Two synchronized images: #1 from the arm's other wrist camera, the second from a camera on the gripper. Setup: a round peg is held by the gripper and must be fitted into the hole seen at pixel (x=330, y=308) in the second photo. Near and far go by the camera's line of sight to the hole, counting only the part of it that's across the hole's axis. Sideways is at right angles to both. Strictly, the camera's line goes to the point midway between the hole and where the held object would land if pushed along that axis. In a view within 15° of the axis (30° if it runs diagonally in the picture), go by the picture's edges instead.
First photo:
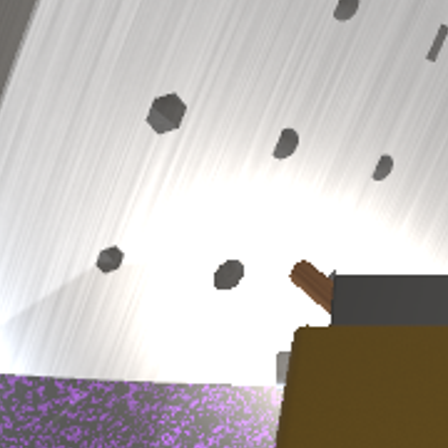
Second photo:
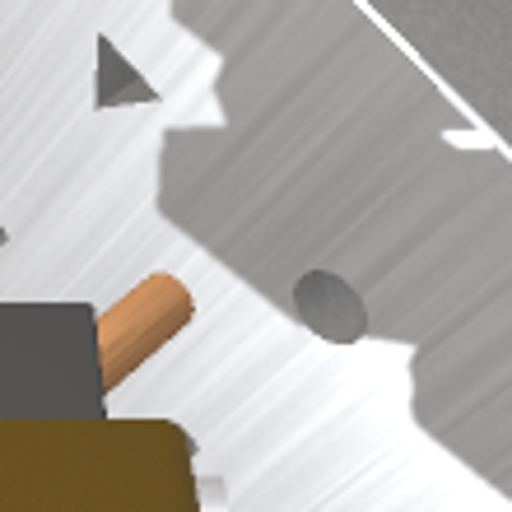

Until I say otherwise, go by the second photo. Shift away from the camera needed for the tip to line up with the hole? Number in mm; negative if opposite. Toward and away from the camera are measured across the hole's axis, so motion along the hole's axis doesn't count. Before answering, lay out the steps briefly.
The second photo: tip at [168, 299], hole at [330, 308]
The first photo: tip at [300, 271], hole at [228, 275]
Let g be the gap along the axis, d the offset away from the second photo's camera, and s the offset downward in the second photo
s ≈ -8.4 mm
In the second photo it looks 8.3 mm out along the axis: 0.7 g + 0.71 d + 0.03 s = 8.3
In the first photo it looks 8.2 mm out along the axis: 0.7 g - 0.32 d - 0.63 s = 8.2
Solving: g = 6.7 mm, d = 5.5 mm
Answer: -5.5
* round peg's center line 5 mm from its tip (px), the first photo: [317, 286]
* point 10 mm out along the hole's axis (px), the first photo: [261, 305]
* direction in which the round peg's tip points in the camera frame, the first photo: [-0.63, -0.37, 0.68]
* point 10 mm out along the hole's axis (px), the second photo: [258, 375]
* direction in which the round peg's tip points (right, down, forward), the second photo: [0.63, -0.36, 0.68]
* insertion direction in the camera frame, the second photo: [0.63, -0.36, 0.68]
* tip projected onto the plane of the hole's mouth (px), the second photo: [217, 257]
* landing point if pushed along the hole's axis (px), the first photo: [278, 253]
